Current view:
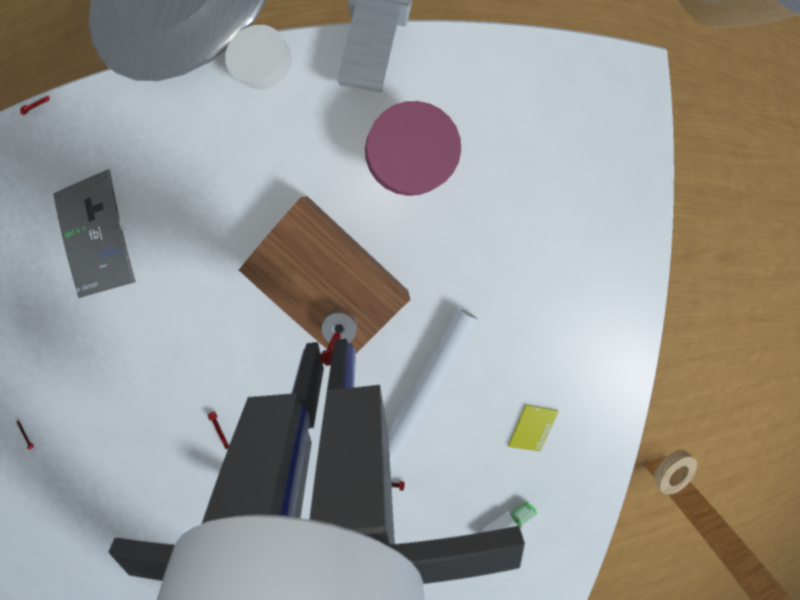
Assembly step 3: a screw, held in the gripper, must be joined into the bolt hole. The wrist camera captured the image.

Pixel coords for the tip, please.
x=336, y=336
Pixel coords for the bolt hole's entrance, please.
x=338, y=329
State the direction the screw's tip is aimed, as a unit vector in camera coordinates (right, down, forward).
[0.00, -0.27, 0.96]
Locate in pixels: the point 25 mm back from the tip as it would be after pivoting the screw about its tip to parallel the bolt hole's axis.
x=331, y=357
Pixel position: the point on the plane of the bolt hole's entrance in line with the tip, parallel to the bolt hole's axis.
x=338, y=329
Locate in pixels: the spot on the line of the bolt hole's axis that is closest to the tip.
x=337, y=335
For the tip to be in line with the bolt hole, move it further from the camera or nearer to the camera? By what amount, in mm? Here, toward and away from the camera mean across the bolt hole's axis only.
0 mm
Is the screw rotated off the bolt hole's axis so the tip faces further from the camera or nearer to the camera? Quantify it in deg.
Nearer, 1°
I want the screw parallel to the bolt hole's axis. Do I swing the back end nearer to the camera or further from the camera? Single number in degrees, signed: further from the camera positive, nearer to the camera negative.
-1
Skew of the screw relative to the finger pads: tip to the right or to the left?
Right
